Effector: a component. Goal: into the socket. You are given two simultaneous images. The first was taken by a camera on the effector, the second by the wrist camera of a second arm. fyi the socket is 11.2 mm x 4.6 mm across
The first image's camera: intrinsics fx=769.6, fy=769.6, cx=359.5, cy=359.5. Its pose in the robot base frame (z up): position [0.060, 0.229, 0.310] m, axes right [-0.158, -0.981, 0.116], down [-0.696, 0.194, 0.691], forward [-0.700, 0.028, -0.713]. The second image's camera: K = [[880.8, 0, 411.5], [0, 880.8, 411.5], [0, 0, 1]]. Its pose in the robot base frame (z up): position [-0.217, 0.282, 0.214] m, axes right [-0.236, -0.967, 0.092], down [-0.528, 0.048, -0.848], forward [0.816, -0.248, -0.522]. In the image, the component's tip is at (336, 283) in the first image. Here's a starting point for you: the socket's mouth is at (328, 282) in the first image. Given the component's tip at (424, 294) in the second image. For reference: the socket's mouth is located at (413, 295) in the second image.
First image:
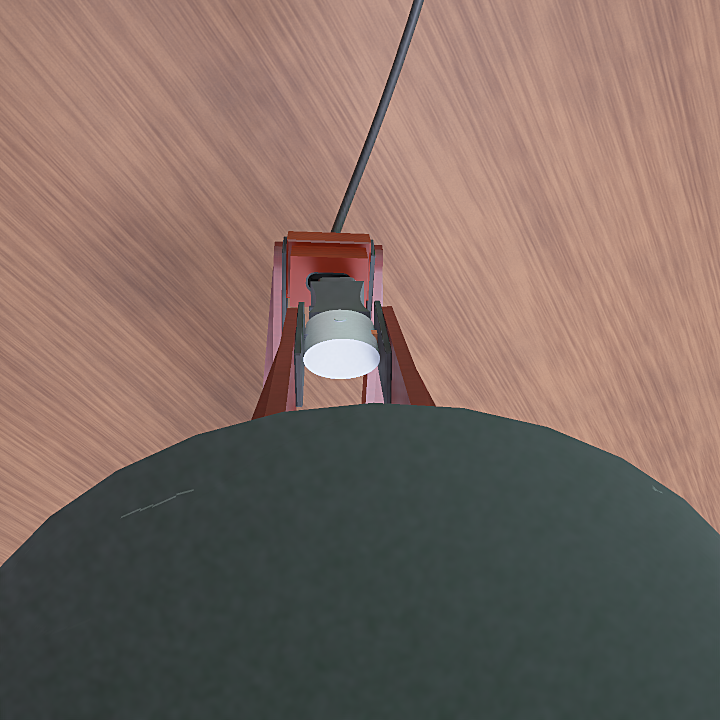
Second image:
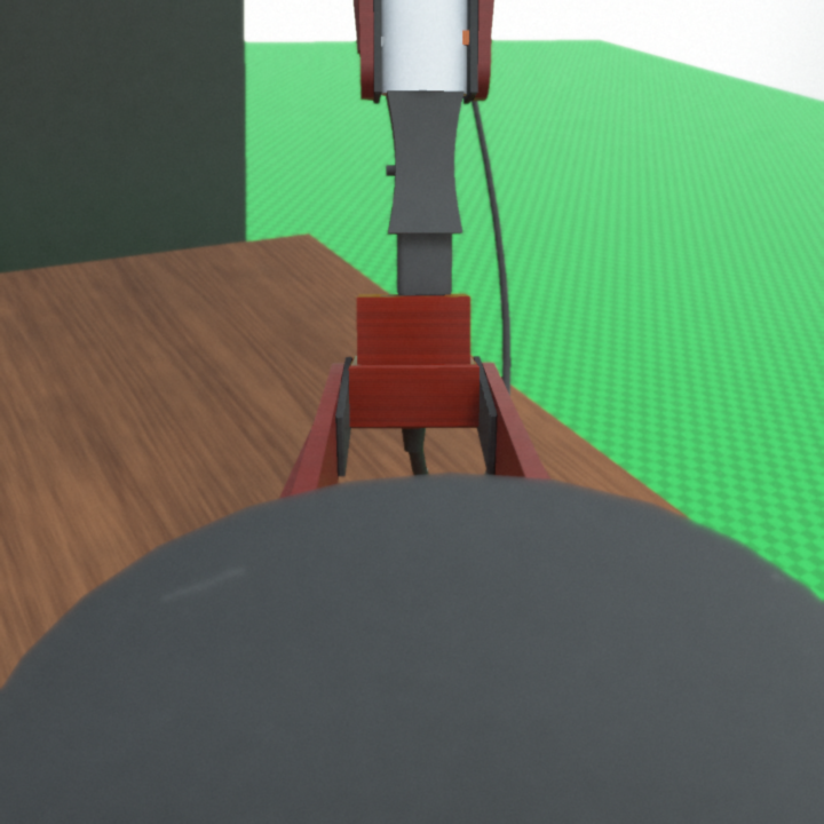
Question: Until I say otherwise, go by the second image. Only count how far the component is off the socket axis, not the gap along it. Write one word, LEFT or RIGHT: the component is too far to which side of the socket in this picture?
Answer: RIGHT
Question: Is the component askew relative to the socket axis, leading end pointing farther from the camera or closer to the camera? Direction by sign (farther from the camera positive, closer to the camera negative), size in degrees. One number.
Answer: 0
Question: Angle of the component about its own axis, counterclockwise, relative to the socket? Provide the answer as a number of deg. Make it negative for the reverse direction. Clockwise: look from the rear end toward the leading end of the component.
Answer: 3
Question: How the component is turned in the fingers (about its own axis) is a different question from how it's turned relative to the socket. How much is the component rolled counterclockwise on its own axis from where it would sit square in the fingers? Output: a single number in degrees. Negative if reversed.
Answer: 0
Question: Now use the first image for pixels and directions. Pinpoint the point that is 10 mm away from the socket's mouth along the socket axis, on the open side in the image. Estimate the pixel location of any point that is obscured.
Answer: (329, 293)
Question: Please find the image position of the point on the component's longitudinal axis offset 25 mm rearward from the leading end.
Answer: (338, 312)
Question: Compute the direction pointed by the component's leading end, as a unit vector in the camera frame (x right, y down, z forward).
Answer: [-0.05, -0.37, 0.93]
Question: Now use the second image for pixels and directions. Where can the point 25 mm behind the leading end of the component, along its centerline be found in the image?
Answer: (424, 157)
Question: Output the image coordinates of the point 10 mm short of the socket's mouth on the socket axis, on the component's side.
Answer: (412, 241)
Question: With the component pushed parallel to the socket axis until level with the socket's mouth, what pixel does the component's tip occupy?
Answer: (424, 295)
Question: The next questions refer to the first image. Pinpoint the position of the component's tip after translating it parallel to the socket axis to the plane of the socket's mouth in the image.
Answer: (336, 283)
